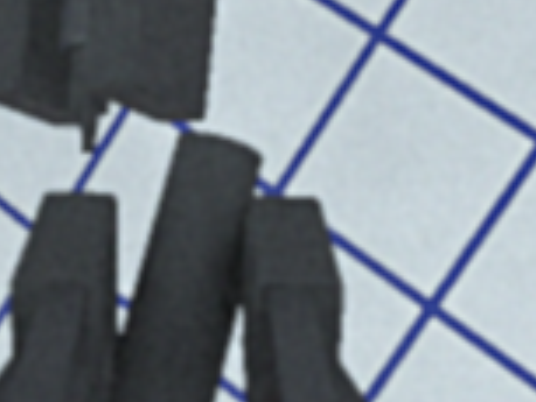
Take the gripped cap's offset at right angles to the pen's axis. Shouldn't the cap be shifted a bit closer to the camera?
No
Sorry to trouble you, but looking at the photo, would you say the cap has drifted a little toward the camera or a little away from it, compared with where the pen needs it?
toward
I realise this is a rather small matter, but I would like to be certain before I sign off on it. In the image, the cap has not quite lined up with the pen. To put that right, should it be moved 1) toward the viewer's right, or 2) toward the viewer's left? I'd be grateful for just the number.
2
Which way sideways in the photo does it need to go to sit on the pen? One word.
left
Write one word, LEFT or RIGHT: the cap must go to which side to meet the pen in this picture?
LEFT
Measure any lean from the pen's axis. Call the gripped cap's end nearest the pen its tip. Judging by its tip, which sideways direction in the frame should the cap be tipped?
Left
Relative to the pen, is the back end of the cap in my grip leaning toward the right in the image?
No
